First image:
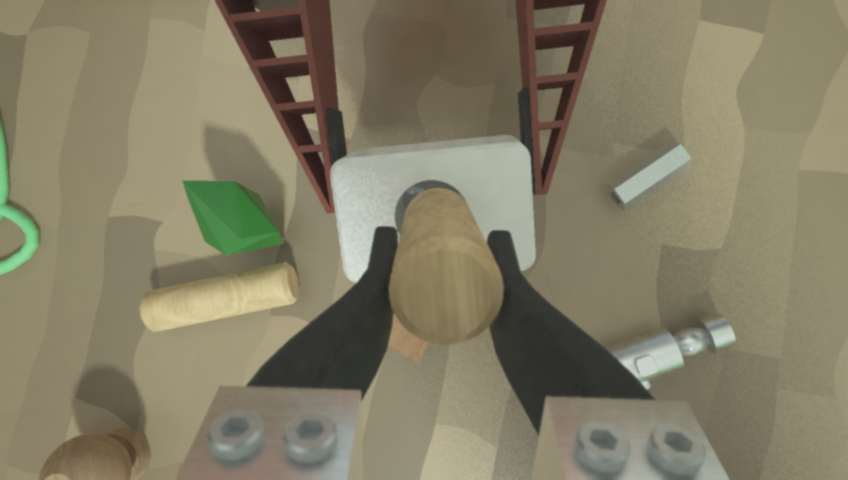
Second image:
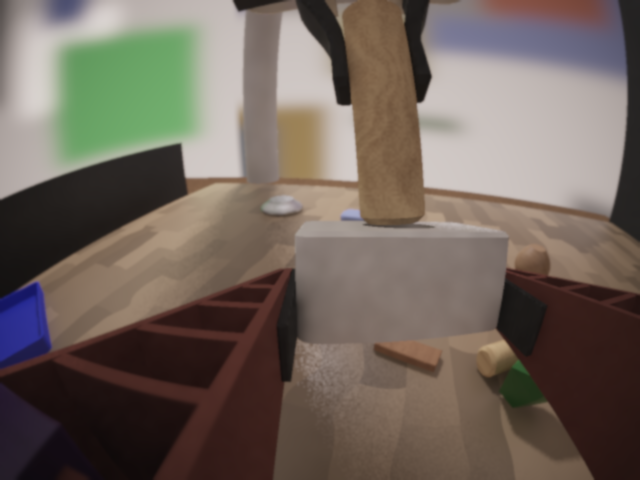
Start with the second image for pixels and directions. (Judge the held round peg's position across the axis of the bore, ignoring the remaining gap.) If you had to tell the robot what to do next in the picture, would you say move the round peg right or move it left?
I'd say move it right.
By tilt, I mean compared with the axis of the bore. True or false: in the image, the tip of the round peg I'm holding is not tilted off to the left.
True
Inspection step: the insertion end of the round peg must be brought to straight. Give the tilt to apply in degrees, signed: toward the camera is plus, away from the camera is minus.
3.5°
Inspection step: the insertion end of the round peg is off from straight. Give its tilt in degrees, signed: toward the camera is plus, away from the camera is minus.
-3.5°
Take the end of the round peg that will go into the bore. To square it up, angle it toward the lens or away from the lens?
Toward the lens
